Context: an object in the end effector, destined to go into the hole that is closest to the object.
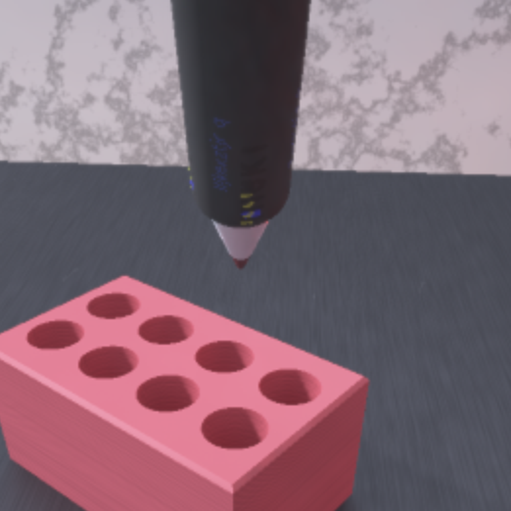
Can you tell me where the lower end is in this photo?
[240, 265]

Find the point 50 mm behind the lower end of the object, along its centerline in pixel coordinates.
[240, 63]

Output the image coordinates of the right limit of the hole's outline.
[269, 427]

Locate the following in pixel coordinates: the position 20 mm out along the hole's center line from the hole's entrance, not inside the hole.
[234, 359]

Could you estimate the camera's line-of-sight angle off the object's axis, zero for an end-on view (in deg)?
30°

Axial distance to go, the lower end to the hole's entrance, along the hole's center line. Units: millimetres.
45.7 mm

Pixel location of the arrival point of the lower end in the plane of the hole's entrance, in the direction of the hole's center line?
[239, 441]

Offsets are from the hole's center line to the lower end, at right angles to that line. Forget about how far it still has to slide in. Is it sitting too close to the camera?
Yes

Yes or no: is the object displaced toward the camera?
Yes

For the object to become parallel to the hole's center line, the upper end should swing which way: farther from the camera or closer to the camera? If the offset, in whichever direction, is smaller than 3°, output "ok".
Farther

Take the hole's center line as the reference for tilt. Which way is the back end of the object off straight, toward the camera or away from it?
Toward the camera, by 35°.

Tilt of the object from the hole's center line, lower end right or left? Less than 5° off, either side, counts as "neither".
neither
